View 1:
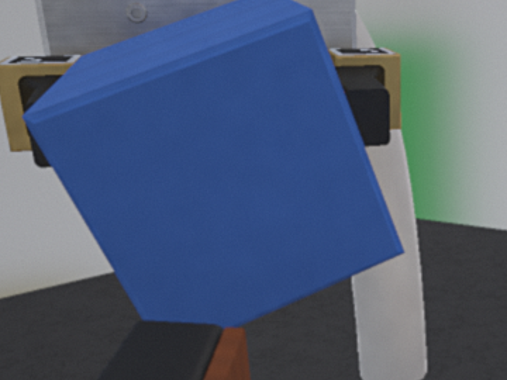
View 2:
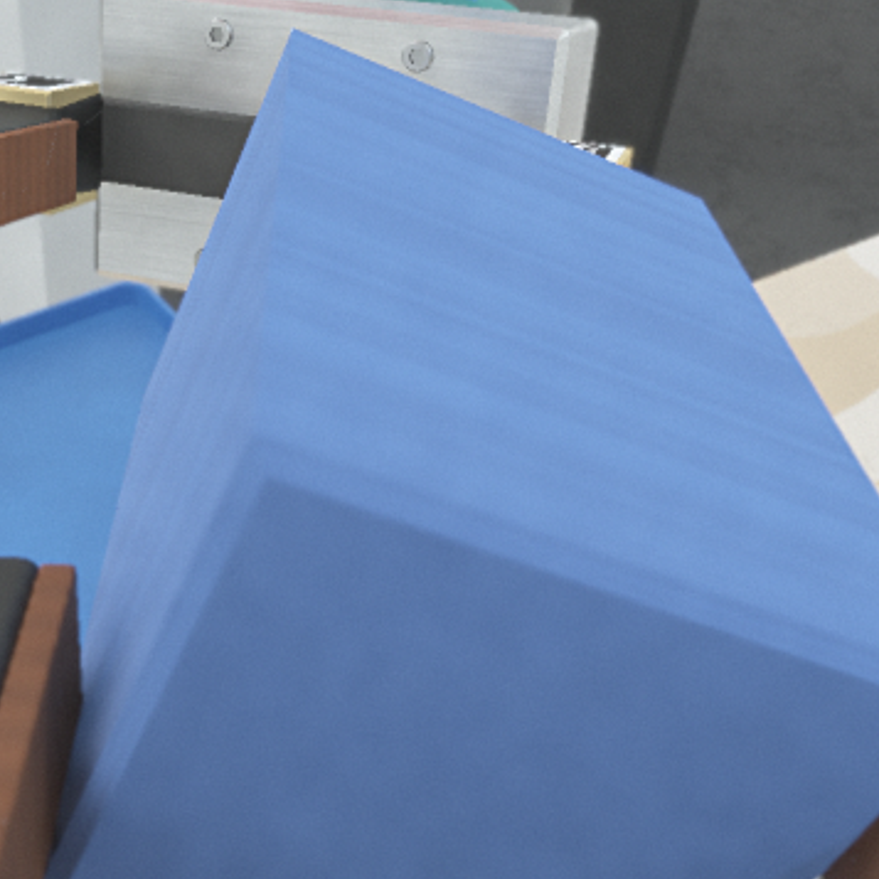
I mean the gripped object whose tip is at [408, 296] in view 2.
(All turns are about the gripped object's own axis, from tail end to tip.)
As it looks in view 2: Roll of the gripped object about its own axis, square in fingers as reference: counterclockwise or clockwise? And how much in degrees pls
clockwise, 19°
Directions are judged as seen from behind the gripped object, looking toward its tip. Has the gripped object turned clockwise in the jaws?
yes
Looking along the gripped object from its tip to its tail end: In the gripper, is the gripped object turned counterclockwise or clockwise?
counterclockwise
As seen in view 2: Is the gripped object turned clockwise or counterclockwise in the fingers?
clockwise
